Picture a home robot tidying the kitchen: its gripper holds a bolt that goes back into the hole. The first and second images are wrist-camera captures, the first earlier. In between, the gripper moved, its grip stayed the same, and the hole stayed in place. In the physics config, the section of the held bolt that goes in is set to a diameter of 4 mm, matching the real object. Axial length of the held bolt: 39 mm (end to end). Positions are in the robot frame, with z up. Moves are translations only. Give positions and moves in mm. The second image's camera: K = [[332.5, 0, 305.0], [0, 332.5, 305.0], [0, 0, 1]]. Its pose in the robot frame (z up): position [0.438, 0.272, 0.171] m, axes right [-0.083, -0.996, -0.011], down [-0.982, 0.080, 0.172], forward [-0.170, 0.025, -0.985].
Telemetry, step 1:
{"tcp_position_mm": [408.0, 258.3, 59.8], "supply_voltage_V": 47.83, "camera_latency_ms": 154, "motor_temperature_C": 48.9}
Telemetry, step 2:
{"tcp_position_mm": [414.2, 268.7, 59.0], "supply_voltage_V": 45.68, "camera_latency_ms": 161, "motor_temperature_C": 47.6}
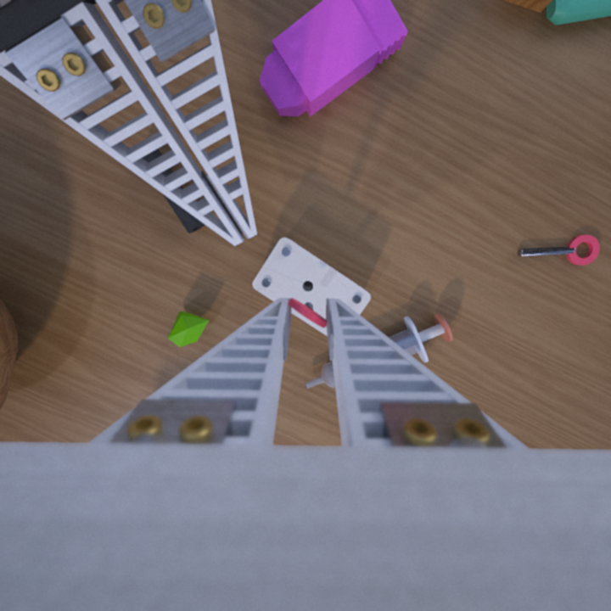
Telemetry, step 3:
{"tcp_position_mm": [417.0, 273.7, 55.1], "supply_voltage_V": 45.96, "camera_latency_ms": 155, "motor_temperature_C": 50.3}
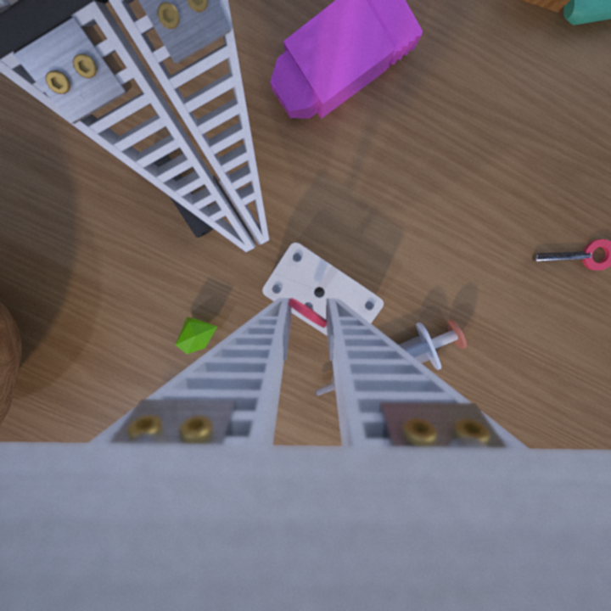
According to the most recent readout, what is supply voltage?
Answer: 45.96 V
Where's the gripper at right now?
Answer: [417.0, 273.7, 55.1]
